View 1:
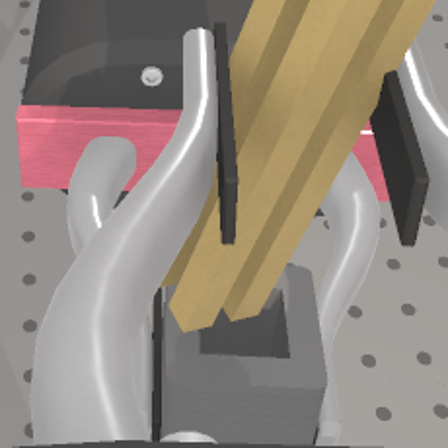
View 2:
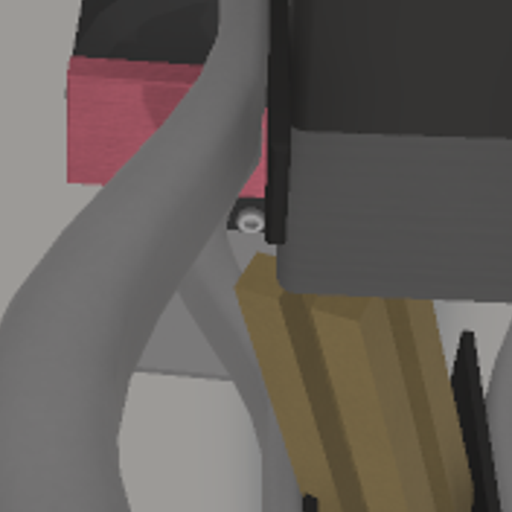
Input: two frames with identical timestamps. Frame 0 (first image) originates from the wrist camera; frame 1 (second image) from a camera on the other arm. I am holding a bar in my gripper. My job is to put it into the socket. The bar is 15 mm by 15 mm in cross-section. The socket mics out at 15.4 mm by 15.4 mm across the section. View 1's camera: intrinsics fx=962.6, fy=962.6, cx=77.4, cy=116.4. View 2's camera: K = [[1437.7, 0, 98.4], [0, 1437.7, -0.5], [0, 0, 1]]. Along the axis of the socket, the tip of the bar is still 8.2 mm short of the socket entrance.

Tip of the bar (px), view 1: (200, 288)
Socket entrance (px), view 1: (242, 320)
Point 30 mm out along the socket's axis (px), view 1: (259, 198)
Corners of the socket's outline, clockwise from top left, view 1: (197, 285), (282, 289), (290, 358), (199, 354)
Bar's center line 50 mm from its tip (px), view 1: (310, 64)
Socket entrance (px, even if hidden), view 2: (404, 203)
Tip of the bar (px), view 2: (324, 254)
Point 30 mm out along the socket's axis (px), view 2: (381, 390)
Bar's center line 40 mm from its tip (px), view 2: (385, 477)
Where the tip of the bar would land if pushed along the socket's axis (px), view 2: (328, 199)
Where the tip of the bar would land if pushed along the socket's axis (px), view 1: (197, 319)
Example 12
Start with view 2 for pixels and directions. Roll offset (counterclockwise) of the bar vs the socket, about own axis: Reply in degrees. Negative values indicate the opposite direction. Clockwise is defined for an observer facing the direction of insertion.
28
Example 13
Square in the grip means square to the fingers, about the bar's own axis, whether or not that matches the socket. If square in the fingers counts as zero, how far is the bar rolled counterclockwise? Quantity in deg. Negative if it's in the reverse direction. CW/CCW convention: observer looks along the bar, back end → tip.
28
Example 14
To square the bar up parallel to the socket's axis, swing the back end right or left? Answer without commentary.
Left
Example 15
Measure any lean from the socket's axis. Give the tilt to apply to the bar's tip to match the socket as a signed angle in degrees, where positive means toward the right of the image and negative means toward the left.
+14°
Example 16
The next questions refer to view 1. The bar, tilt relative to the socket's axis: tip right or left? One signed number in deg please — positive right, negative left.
-14
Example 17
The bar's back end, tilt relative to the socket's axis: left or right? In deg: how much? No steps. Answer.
Right, 14°
